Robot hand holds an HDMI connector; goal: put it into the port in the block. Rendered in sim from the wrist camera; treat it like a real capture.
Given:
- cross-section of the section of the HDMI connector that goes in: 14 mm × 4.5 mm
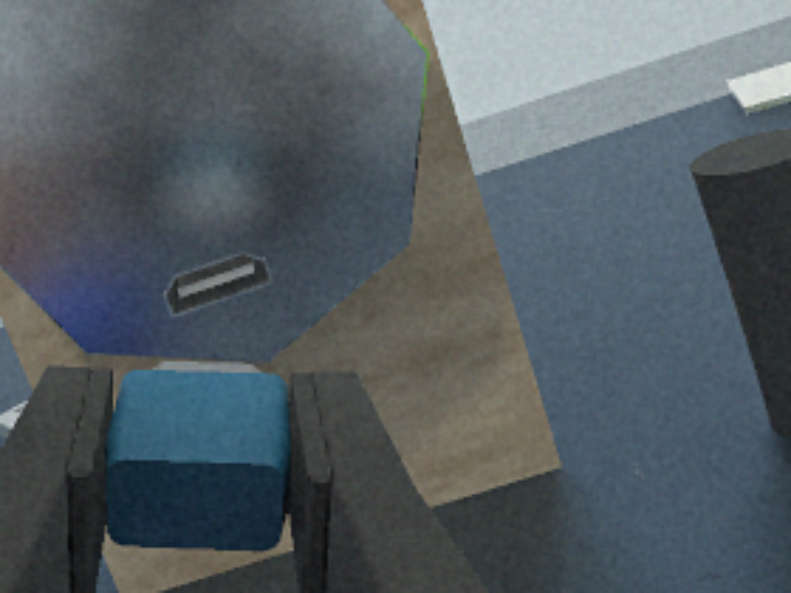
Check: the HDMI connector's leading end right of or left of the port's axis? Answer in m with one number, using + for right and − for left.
-0.001
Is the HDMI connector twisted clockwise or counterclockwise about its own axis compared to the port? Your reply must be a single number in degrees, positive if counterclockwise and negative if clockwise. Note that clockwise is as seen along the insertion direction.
-20.8
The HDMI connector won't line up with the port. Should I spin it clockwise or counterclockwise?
Spin it 20.8° counterclockwise.
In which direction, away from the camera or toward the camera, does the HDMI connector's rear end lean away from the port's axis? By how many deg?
Away, 1.4 degrees
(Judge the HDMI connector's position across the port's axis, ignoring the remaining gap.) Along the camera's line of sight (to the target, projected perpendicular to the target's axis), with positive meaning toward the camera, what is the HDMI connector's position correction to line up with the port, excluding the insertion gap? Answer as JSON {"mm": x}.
{"mm": -1}
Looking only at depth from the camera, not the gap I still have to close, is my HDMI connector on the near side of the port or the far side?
It's on the near side.
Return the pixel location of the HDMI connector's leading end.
(207, 380)
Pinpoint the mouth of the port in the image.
(215, 282)
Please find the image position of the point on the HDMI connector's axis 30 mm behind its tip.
(194, 503)
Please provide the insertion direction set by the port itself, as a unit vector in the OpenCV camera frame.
[0.03, -0.34, 0.94]
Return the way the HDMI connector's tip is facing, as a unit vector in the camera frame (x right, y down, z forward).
[0.06, -0.36, 0.93]
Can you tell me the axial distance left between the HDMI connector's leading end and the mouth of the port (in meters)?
0.042 m
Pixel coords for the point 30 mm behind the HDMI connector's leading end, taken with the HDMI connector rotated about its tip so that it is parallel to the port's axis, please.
(203, 496)
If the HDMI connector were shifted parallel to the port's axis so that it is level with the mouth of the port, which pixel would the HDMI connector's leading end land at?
(210, 276)
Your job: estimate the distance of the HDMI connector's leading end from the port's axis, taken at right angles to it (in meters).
0.001 m
